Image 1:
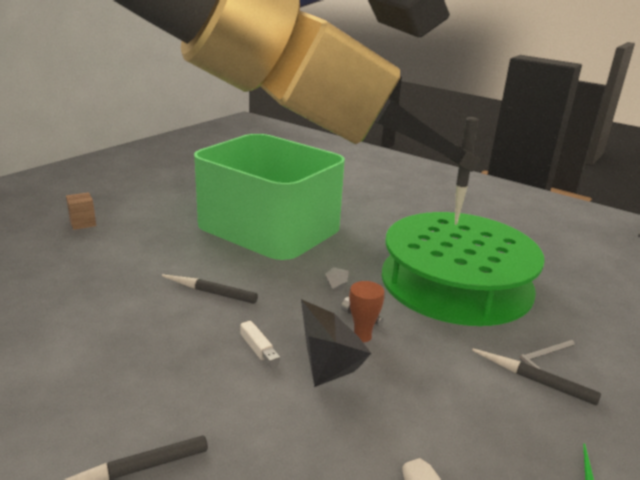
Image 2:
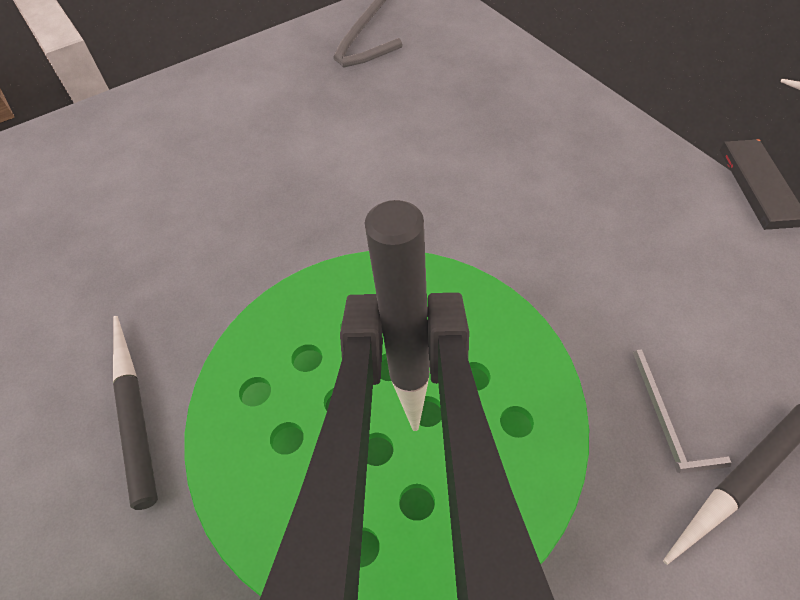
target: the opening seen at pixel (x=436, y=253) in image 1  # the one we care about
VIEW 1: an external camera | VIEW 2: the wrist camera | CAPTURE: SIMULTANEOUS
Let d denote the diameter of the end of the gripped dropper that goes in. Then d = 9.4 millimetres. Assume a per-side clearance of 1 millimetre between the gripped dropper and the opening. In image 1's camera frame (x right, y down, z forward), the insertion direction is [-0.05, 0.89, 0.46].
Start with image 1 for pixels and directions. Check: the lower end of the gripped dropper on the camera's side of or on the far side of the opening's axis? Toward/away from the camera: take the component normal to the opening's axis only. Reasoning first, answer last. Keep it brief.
Image 1: lower end at [455, 224], opening at [436, 253]
Image 2: lower end at [415, 428], opening at [416, 501]
Let g be the gap along the axis, d the offset away from image 1's camera, and s the offset to the right in image 1
s ≈ 11.5 mm
In image 1 it looks 27.2 mm out along the axis: 0.89 g + 0.46 d - 0.01 s = 27.2
In image 2 it looks -0.6 mm across the axis (right is positive): -0.84 d + 0.54 s = -0.6
Solving: g = 26.5 mm, d = 8.1 mm
Answer: Far side
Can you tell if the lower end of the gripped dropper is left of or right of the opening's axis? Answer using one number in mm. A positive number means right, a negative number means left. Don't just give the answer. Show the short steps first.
Lower end at [455, 224], opening at [436, 253]
Gap along the axis ≈ 26.4 mm
Pushed straight in, it lands at [450, 251]
Its miss has a component of 13.6 px right
Scale that way ≈ 1.19 px/mm
Offset = 13.6 / 1.19 = 11.4 mm
Answer: 11.4
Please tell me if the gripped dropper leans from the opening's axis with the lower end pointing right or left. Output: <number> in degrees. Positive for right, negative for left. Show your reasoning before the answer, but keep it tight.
Lower end at [455, 224]
50 mm back along its center line: [464, 167]
If it were straight, that would be at [465, 168]
The difference has a component of 1.1 px left
At about 1.27 px/mm, that's 1.1 / 1.27 = 0.9 mm
Its back end leans asin(0.9 / 50) = 1° that way, so its lower end points right
Answer: 1
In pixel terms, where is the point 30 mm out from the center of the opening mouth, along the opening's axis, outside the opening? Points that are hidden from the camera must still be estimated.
[442, 222]
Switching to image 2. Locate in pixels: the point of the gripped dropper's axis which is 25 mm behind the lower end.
[411, 391]
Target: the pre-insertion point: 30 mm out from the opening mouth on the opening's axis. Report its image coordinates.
[417, 472]
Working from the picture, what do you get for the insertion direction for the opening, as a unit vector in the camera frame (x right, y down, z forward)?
[0.02, 0.56, 0.83]
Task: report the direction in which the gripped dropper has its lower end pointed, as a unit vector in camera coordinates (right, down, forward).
[0.06, 0.56, 0.83]
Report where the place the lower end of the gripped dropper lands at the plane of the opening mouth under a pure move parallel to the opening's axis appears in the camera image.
[415, 457]
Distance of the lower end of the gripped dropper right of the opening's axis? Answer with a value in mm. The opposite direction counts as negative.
-0.6
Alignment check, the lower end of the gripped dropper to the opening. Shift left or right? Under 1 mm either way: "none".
none
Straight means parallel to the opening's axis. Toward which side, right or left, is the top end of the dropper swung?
left
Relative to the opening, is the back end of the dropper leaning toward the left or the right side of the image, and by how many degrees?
Toward the left side, 2 degrees
